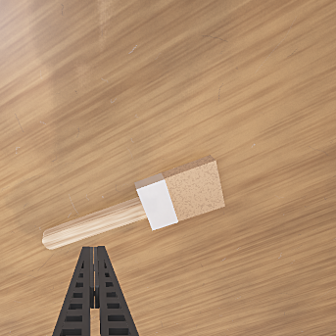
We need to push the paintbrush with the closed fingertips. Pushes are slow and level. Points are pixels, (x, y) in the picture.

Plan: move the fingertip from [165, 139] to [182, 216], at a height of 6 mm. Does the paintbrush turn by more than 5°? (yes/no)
yes
